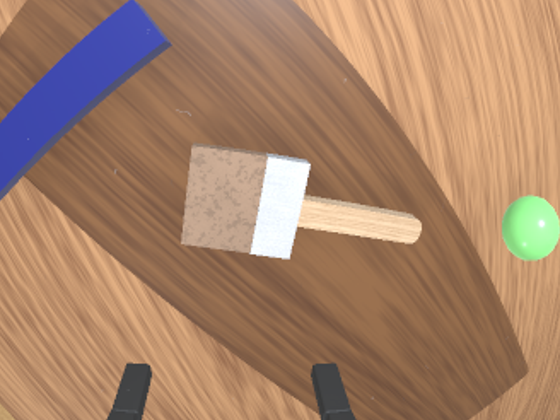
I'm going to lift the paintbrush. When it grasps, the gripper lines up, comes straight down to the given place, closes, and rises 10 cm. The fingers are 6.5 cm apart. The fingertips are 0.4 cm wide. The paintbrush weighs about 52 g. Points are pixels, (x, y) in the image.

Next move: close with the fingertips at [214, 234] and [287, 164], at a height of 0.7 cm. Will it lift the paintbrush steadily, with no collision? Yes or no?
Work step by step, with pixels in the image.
Way in: a finger hits the paintbrush at [301, 162].
Answer: No
